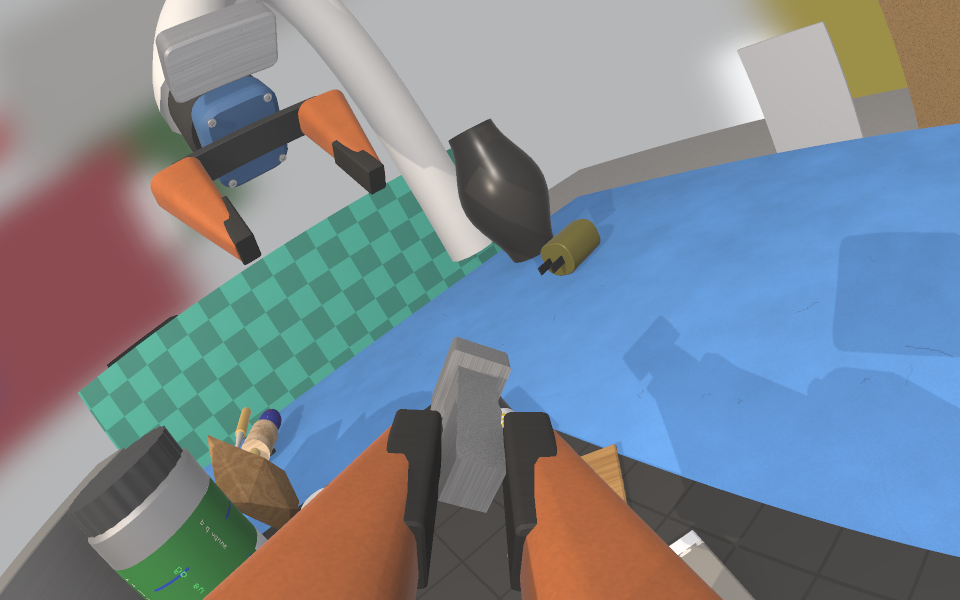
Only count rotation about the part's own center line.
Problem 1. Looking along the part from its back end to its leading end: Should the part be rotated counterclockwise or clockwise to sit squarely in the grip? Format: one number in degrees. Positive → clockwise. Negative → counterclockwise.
-19

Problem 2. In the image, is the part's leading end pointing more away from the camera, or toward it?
away

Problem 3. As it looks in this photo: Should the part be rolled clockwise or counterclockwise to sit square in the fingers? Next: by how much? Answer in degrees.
19° counterclockwise

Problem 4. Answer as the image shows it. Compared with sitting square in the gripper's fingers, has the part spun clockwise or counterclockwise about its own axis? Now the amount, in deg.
19° clockwise
